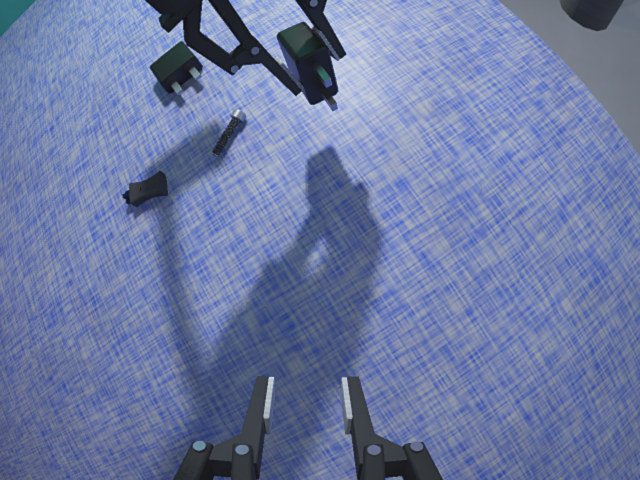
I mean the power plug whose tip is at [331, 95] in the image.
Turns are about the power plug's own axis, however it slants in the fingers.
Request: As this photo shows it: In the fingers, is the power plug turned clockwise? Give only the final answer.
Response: yes
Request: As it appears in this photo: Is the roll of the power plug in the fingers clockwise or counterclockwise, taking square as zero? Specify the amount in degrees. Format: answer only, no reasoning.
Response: clockwise, 14°
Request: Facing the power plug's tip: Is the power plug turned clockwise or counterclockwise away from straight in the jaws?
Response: clockwise
